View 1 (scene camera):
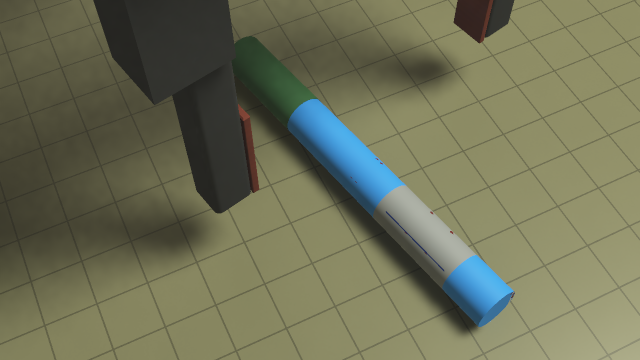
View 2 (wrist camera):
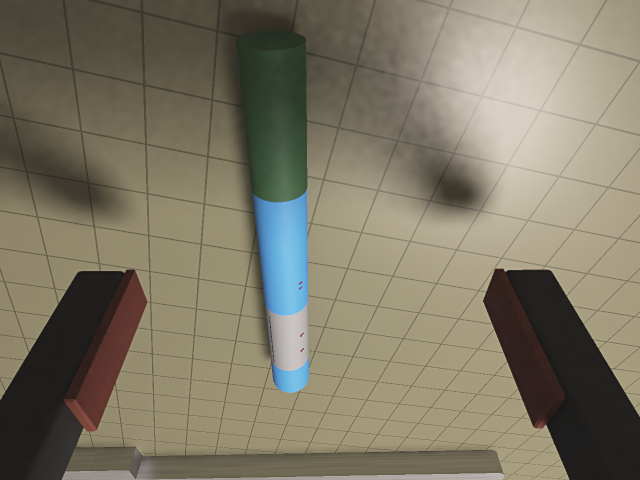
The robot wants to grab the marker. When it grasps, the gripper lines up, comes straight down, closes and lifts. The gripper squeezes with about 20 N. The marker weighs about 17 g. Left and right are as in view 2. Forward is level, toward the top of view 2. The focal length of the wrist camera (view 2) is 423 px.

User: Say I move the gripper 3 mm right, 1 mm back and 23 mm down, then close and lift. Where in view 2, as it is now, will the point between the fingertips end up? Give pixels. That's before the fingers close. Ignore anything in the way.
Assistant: [323, 236]

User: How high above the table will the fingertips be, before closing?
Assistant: 5 mm

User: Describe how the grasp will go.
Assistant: It's held firmly, and lifts cleanly.

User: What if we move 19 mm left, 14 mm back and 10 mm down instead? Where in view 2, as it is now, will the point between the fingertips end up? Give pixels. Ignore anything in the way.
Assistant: [256, 292]
